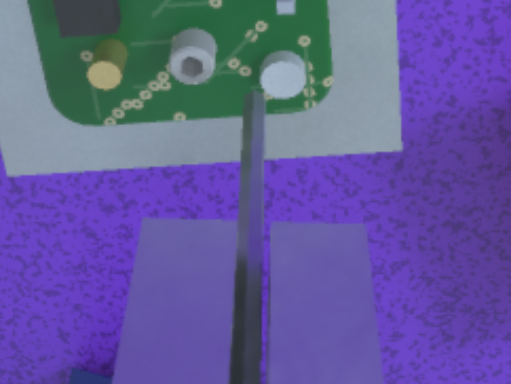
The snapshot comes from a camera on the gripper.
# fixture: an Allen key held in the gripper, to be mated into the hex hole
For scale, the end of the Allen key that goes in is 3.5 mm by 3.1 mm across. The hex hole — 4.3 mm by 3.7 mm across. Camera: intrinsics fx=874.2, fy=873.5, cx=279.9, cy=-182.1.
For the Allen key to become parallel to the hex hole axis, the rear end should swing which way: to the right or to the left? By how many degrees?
0°
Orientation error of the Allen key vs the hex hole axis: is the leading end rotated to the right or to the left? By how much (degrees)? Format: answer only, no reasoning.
0°
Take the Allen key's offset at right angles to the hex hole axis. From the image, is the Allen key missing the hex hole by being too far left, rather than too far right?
No
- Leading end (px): (254, 98)
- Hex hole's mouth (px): (191, 67)
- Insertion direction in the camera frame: [0.00, -0.36, 0.93]
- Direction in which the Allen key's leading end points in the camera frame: [-0.01, -0.37, 0.93]
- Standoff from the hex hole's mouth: 6.7 mm
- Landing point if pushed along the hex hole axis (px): (255, 70)
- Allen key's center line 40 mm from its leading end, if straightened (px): (244, 343)
